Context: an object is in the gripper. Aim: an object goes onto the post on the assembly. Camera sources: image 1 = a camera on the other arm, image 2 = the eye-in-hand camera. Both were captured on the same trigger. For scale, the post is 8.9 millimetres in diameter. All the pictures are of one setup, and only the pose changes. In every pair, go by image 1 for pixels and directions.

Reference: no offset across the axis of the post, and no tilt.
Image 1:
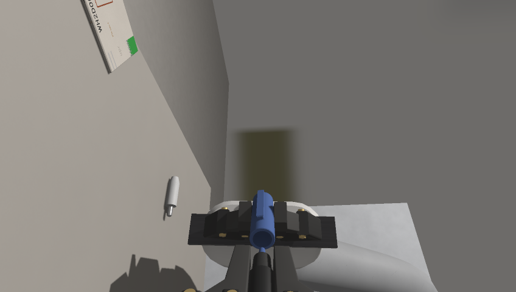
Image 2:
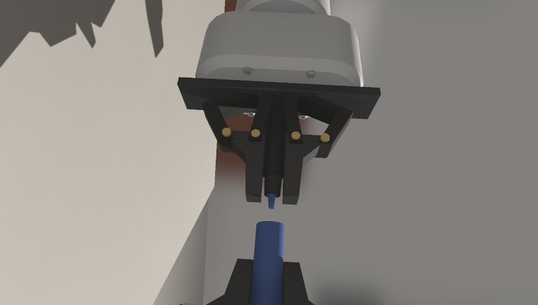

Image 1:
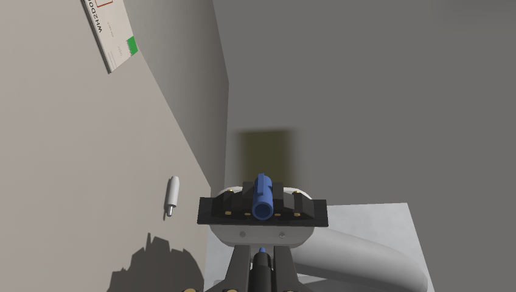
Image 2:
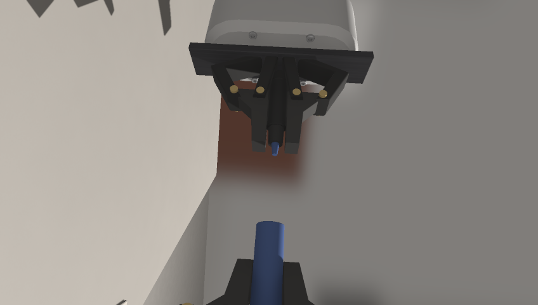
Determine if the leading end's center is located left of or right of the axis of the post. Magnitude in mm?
0.1 mm left

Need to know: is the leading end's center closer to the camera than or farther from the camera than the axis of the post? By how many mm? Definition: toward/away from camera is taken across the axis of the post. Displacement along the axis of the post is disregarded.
1.6 mm farther

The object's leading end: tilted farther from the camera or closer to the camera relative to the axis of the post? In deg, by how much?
0 deg

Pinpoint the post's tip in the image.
(262, 249)

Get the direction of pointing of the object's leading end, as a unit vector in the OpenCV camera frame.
[-0.02, 0.30, -0.95]

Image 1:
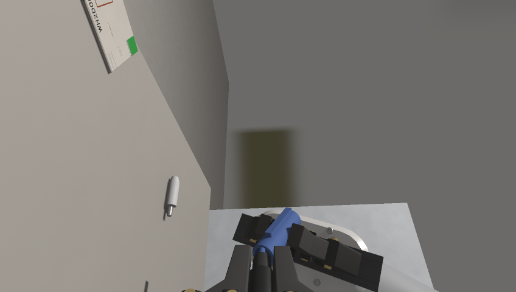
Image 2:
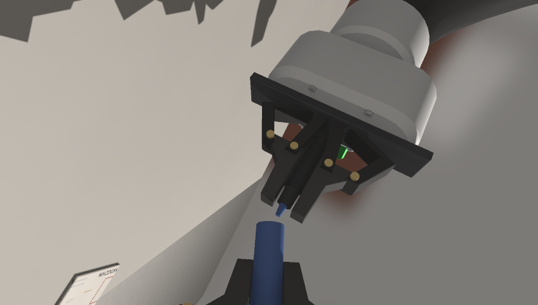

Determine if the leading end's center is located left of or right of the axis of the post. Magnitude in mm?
0.5 mm right

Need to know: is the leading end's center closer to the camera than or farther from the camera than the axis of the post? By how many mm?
10.8 mm farther

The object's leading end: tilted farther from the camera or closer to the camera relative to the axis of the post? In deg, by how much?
0 deg

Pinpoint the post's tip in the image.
(262, 249)

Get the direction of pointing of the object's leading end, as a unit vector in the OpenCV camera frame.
[-0.47, 0.27, -0.84]

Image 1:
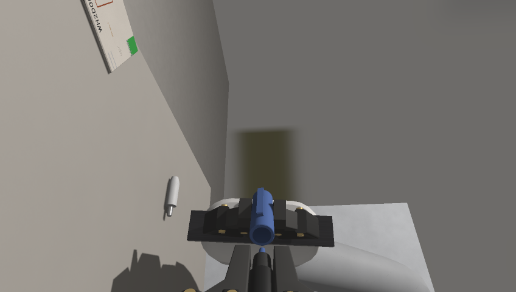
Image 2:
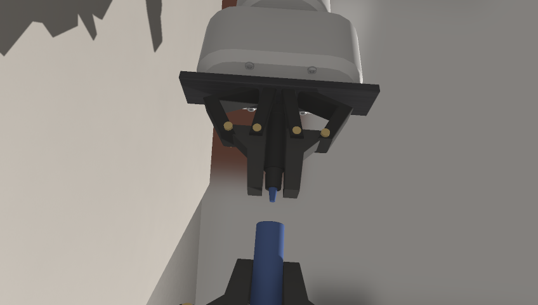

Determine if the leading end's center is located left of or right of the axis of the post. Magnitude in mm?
0.3 mm left

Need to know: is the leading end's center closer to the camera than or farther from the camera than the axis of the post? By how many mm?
0.2 mm farther

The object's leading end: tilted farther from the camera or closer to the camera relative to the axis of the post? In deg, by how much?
0 deg

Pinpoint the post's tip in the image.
(262, 249)

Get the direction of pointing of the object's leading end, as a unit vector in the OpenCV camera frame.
[-0.02, 0.30, -0.95]

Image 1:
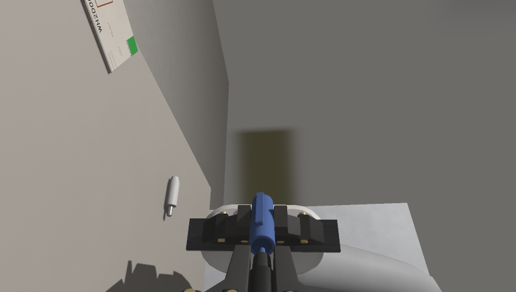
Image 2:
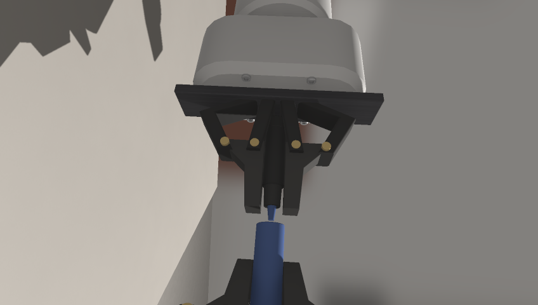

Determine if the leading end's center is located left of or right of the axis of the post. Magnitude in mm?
0.1 mm left

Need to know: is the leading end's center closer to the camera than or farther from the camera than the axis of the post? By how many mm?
0.3 mm closer

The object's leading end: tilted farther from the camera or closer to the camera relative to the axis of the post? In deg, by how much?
2 deg farther

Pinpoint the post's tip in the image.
(262, 249)

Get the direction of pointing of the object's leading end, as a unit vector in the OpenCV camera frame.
[-0.02, 0.34, -0.94]

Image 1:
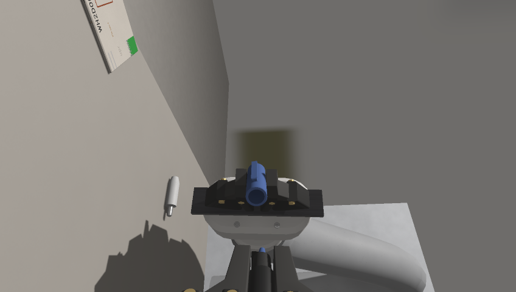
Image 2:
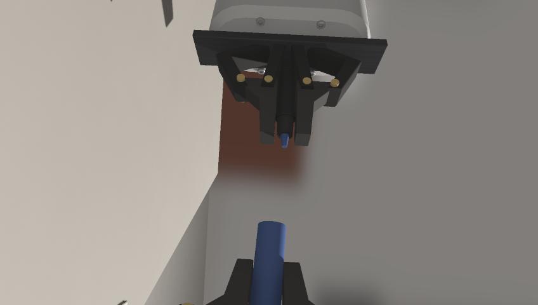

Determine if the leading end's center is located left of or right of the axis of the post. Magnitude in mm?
4.2 mm left

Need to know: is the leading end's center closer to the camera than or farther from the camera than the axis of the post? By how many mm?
8.1 mm closer

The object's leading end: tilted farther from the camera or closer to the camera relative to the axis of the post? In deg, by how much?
0 deg

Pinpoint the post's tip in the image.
(262, 249)

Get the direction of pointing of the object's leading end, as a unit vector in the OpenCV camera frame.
[0.01, 0.30, -0.95]
